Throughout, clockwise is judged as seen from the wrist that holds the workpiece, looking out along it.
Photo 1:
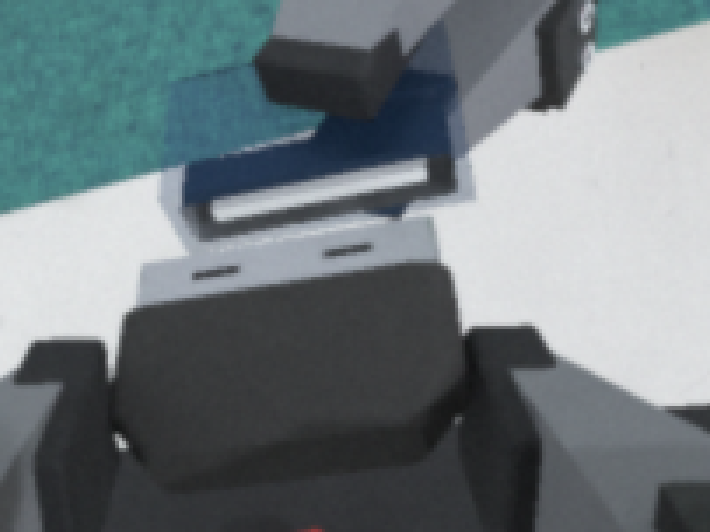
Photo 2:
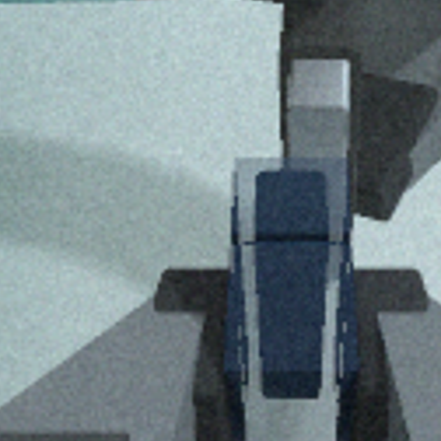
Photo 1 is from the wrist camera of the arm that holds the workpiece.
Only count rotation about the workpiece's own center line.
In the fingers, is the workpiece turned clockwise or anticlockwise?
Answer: Anticlockwise
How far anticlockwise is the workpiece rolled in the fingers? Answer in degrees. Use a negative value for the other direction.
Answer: +14
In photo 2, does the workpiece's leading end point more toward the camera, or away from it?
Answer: Toward
